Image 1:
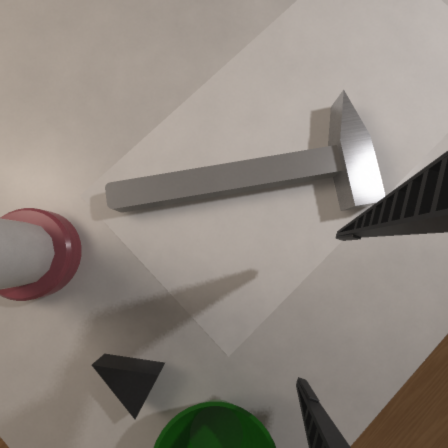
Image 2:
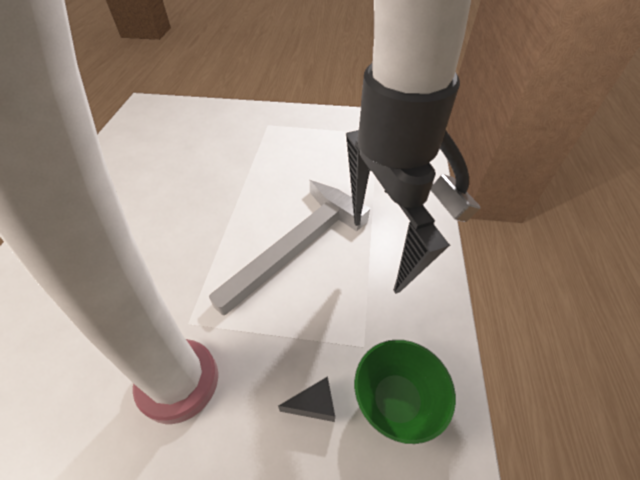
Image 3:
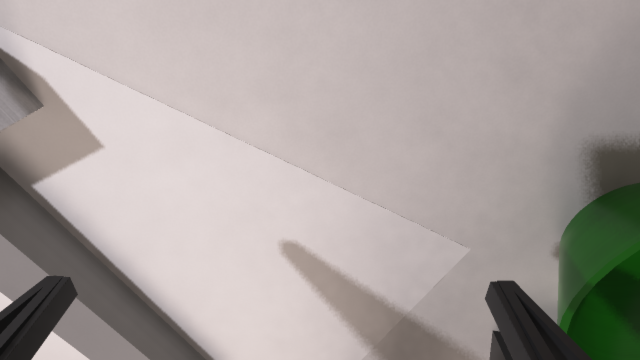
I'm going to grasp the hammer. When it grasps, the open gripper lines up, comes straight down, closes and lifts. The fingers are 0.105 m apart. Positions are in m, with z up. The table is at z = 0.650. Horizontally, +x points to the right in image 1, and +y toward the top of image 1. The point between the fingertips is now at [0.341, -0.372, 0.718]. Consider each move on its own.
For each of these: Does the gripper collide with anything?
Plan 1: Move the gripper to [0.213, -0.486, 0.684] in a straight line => Yes.
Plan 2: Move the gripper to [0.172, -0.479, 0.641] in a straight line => Yes.
